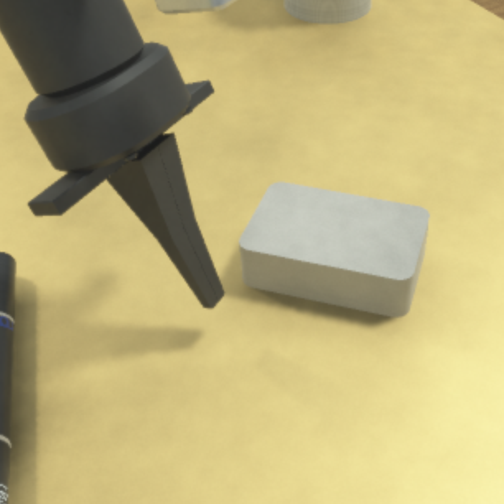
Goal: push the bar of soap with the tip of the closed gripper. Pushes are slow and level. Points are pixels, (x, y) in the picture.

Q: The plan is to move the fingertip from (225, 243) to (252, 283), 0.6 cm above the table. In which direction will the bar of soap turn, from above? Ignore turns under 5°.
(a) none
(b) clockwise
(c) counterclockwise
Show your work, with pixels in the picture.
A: In the picture, it goes mostly down.
The center of mass is at (336, 246). Projected to the push's height, it's at (335, 255).
The push's line passes left of the center of mass.
Pushing down, left of the center of mass, turns it counterclockwise.
Answer: c
